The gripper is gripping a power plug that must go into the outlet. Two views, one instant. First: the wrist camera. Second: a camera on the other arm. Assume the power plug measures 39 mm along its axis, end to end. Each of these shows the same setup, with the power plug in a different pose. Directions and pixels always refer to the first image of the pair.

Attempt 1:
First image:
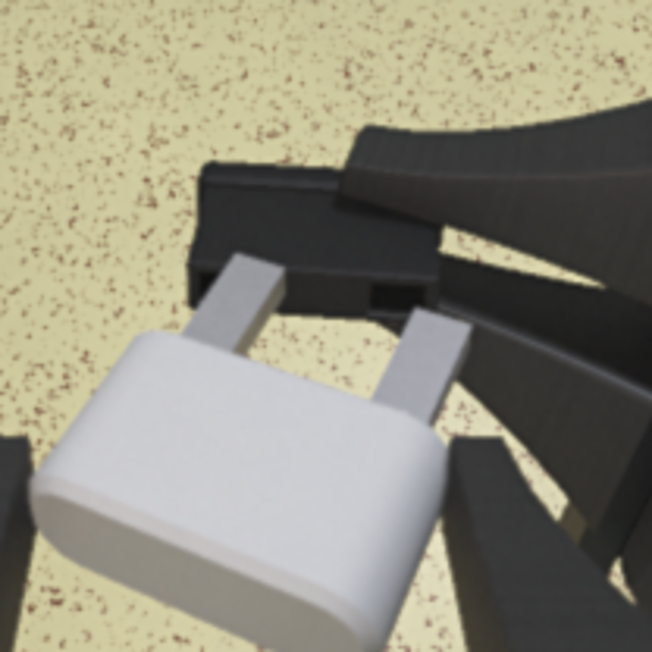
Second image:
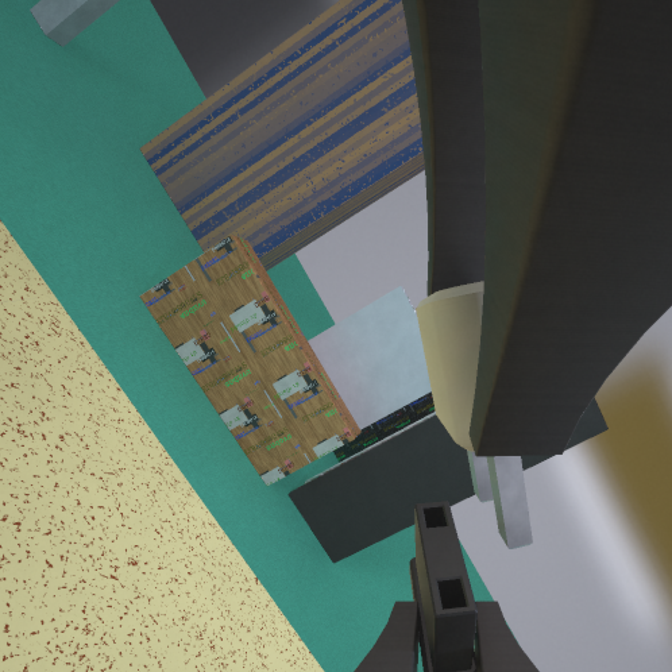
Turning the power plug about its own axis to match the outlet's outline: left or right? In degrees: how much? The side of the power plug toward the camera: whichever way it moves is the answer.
0°
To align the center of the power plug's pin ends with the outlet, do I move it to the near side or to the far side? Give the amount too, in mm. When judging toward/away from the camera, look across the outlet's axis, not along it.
9.7 mm to the far side
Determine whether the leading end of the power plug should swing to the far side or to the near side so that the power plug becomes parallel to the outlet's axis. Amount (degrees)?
10° to the far side
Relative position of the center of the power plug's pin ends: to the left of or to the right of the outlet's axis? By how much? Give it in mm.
4.8 mm right
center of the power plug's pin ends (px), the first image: (350, 297)
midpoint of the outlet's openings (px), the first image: (310, 295)

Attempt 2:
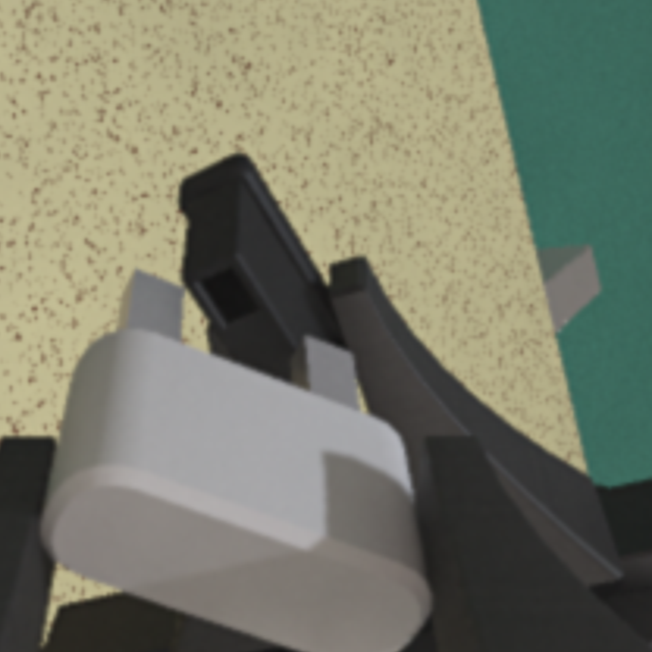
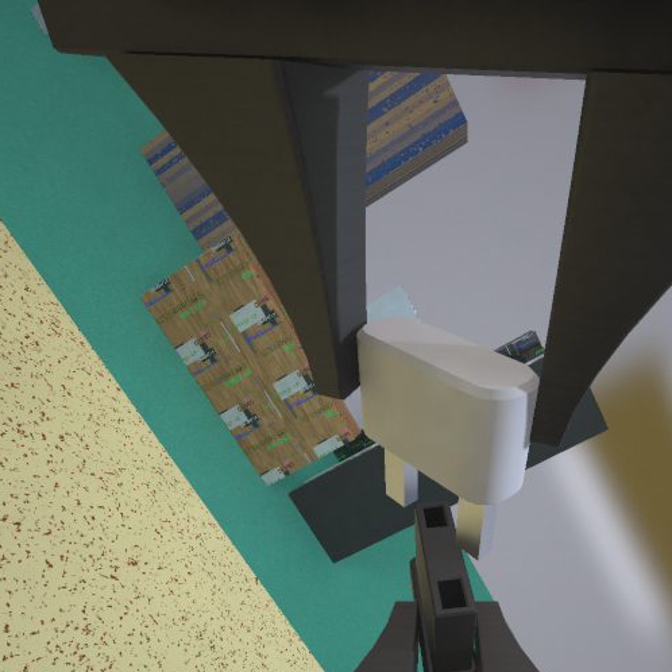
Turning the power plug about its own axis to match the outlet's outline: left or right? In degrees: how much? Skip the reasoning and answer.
36° right
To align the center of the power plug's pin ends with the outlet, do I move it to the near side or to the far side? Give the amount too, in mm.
6.8 mm to the far side
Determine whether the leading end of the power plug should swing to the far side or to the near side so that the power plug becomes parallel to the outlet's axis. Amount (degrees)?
0°
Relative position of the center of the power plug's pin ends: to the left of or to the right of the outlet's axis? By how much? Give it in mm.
4.1 mm left
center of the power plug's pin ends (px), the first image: (238, 321)
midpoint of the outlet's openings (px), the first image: (272, 365)

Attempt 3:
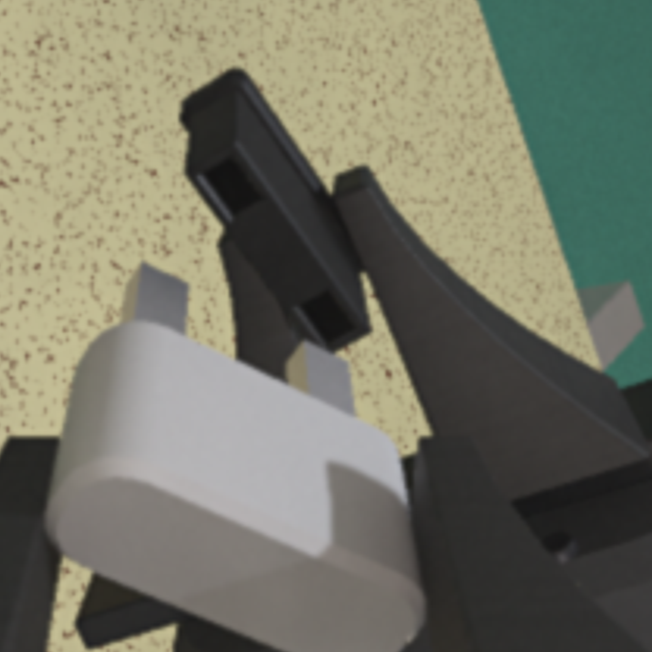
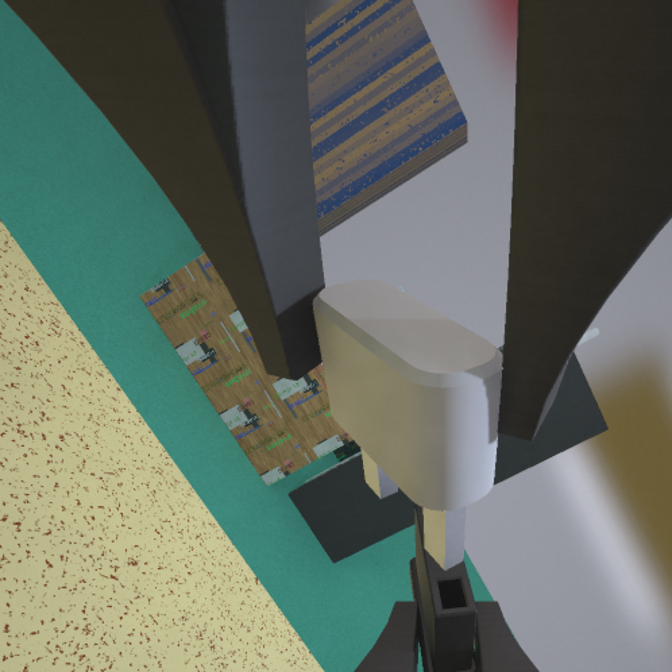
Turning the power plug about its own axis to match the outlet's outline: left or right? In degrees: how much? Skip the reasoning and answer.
26° right
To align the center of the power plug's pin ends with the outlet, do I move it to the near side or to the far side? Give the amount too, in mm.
3.8 mm to the near side
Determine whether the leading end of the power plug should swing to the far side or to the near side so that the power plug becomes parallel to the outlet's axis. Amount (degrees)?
4° to the far side
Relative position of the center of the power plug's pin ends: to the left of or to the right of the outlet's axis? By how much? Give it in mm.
5.2 mm left
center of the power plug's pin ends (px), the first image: (238, 321)
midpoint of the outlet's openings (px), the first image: (280, 255)
